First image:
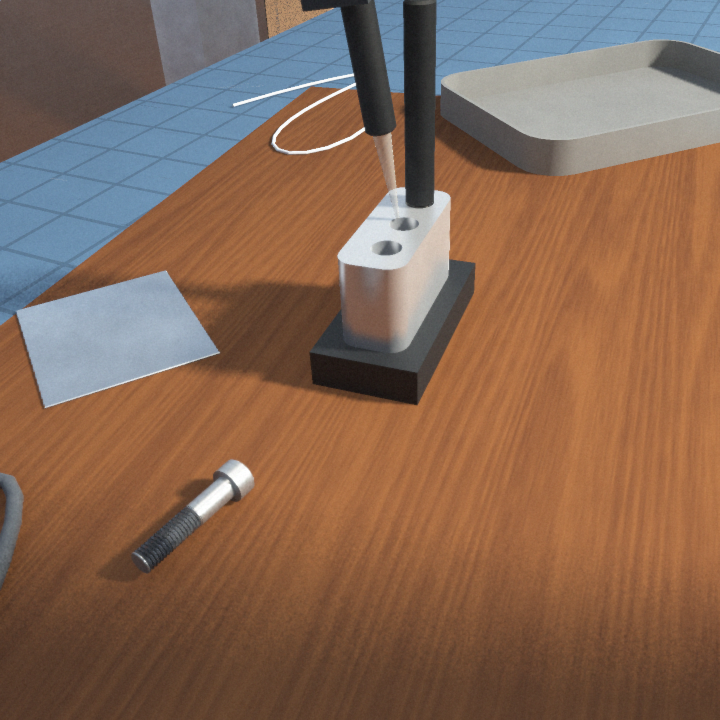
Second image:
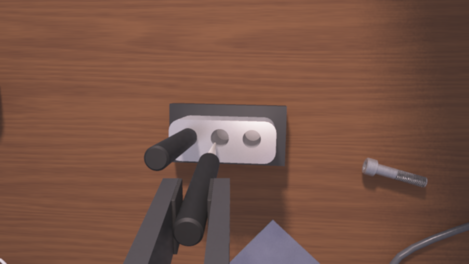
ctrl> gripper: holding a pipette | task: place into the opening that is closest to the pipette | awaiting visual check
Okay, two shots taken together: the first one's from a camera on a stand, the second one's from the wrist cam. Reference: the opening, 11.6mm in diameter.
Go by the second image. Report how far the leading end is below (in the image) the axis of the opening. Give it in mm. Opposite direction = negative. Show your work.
Leading end at (215, 143), opening at (219, 138)
Gap along the axis ≈ 0.7 mm
Pushed straight in, it lands at (215, 143)
Its miss has a component of 5.4 px down in the image
Scale that way ≈ 1.57 px/mm
Offset = 5.4 / 1.57 = 3.4 mm
Answer: 3.4
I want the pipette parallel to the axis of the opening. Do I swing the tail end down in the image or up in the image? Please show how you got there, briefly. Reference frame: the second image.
Leading end at (215, 143)
50 mm back along its center line: (206, 172)
If it were straight, that would be at (203, 157)
The difference has a component of 14.9 px down in the image
At about 1.94 px/mm, that's 14.9 / 1.94 = 7.7 mm
Its tail end leans asin(7.7 / 50) = 9° that way, so its leading end points up in the image
Answer: up
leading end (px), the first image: (397, 218)
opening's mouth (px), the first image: (403, 223)
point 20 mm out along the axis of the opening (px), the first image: (403, 174)
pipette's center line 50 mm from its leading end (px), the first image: (373, 88)
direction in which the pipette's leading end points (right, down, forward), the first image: [0.20, 0.80, 0.56]
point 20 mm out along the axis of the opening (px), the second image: (216, 142)
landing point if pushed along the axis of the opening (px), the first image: (397, 219)
